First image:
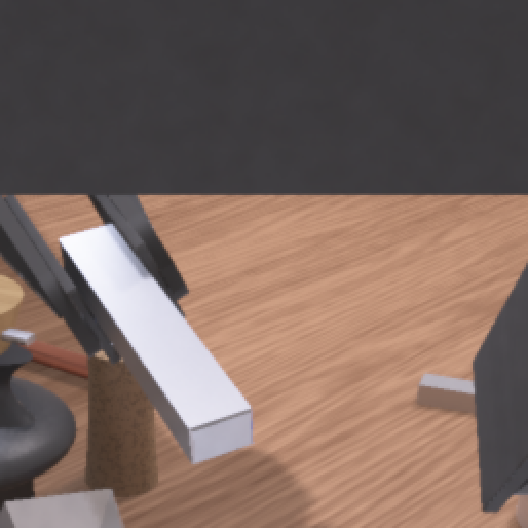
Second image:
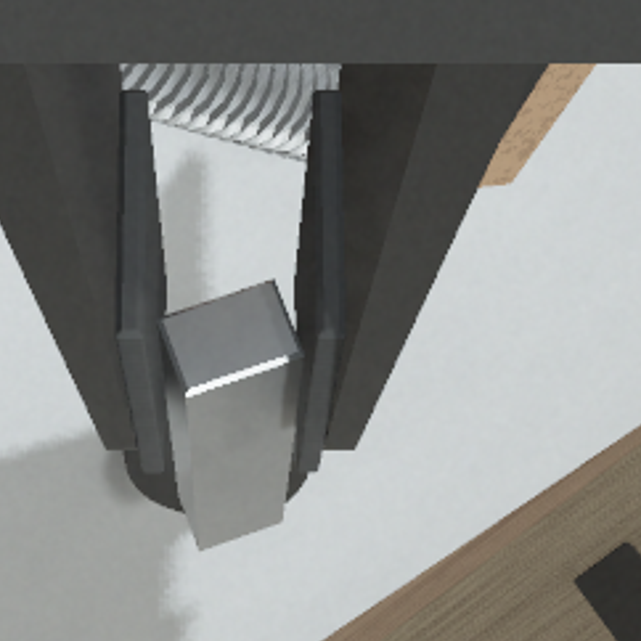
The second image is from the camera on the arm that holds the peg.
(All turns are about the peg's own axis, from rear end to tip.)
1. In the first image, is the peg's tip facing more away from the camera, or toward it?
toward
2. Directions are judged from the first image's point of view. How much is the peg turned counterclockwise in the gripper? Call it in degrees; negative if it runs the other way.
-19.9
